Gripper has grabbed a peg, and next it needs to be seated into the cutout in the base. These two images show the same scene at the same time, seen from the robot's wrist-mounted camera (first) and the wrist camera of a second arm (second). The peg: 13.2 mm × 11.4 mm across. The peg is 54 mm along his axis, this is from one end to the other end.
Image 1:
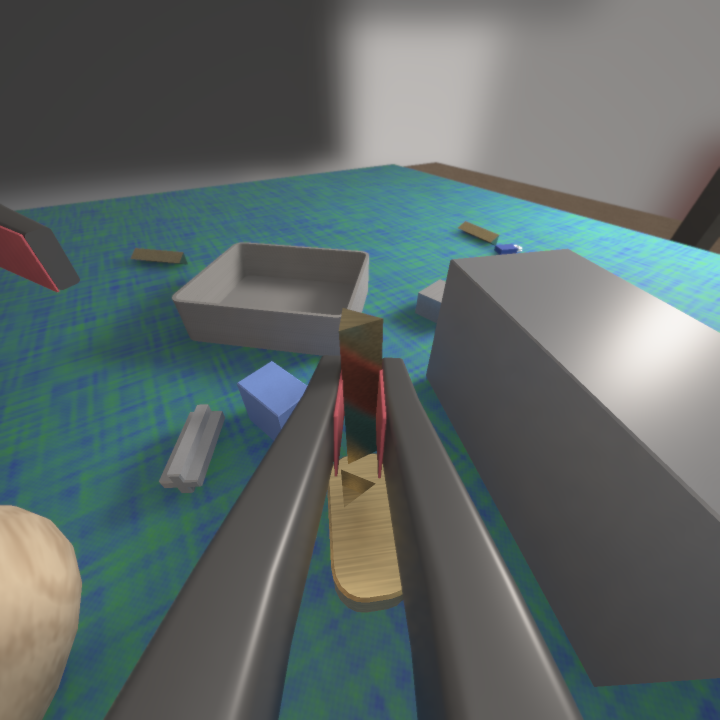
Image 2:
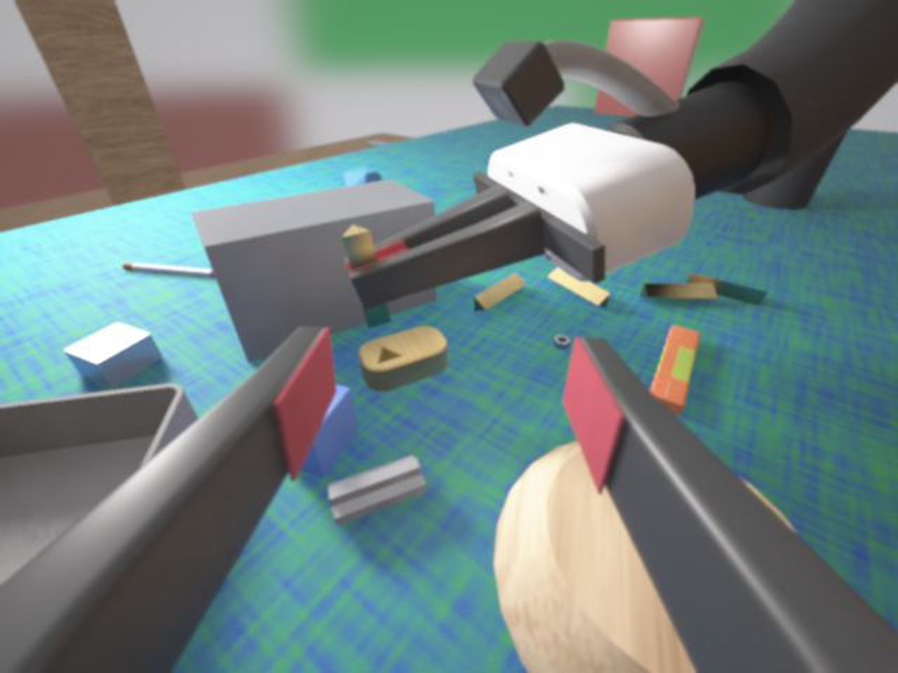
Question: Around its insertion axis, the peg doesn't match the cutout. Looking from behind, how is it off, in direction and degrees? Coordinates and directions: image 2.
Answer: Clockwise by 9°
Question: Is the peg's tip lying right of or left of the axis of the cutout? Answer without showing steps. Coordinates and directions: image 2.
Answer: left
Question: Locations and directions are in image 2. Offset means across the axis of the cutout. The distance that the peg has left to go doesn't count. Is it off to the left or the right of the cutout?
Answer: left
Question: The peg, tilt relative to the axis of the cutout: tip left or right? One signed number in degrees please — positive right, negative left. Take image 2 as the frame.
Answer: 6
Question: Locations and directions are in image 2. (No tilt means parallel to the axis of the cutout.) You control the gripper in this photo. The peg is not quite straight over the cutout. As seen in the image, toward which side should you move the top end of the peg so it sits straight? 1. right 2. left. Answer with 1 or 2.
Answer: 1
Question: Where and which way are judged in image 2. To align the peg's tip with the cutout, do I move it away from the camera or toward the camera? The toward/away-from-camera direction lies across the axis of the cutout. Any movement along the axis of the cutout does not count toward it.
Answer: toward
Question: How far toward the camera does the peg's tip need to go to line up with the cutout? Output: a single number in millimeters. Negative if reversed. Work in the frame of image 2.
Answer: 1.7
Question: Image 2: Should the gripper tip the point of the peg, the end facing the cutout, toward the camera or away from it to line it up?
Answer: Toward the camera
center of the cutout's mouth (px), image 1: x=353, y=486
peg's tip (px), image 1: x=359, y=449
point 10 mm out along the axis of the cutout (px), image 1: x=353, y=474
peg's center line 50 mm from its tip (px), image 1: x=355, y=332
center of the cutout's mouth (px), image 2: x=387, y=355
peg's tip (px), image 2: x=378, y=321
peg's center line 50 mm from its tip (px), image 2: x=356, y=239
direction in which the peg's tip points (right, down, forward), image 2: [0.09, 0.76, 0.64]
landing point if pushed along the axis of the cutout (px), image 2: x=382, y=354
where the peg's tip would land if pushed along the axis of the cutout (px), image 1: x=358, y=479
